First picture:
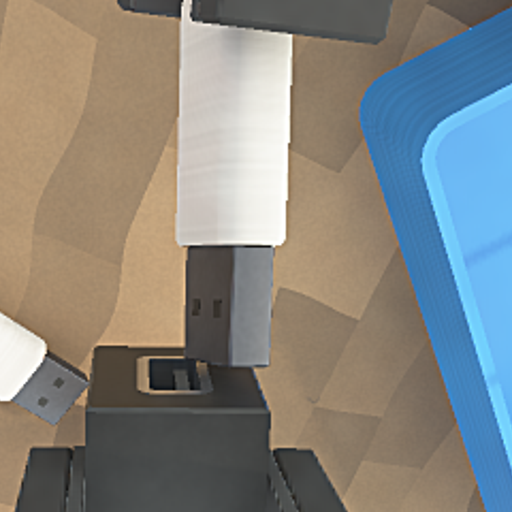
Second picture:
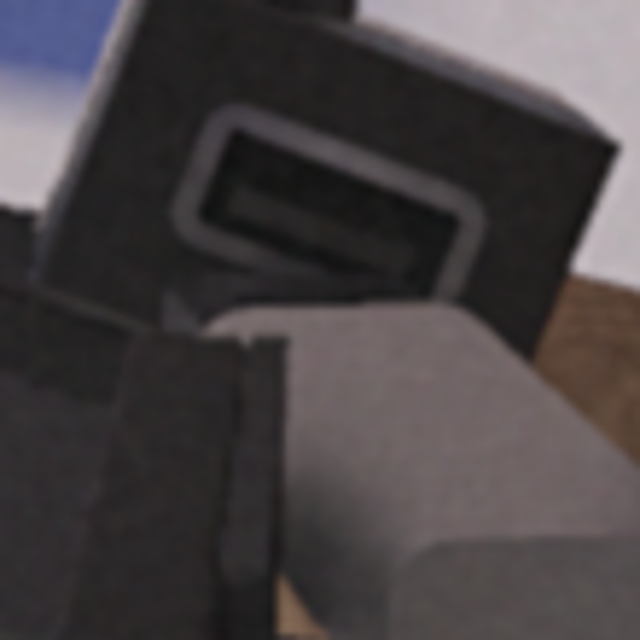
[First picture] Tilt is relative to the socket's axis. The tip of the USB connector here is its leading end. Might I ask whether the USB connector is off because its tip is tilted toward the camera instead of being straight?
Yes
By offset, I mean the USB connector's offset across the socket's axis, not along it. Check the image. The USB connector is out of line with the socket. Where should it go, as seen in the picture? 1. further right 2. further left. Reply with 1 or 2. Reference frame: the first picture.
2
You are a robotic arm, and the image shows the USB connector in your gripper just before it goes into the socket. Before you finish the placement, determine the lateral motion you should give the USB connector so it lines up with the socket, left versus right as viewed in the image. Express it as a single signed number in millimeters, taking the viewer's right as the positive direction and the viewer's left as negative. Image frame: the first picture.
-5 mm
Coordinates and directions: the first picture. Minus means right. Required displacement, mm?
5 mm
